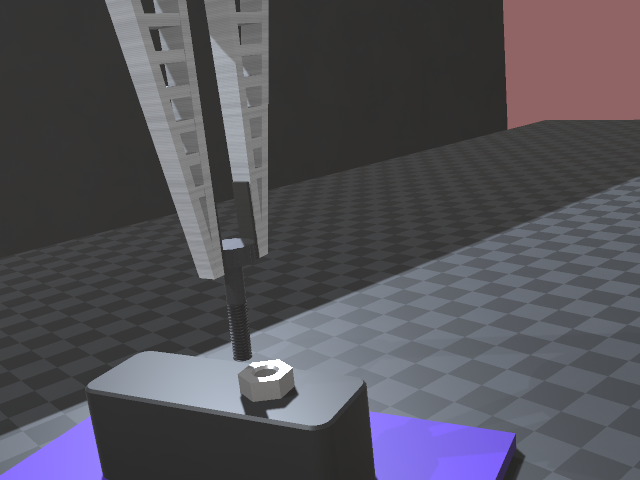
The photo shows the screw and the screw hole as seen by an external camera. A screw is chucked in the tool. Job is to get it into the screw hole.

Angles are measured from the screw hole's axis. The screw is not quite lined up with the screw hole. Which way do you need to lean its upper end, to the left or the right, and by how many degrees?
To the left, 2°
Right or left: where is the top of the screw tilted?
right
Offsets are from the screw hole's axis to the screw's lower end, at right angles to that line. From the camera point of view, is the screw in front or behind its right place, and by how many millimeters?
Behind, 6 mm
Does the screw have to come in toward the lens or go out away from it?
in
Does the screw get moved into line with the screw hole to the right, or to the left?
right
